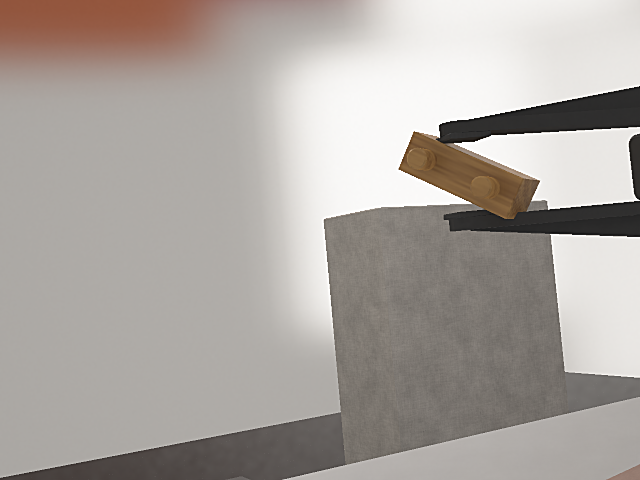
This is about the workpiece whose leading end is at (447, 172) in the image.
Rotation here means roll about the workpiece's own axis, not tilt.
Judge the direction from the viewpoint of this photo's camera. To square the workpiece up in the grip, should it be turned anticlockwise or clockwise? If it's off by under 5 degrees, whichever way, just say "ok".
anticlockwise
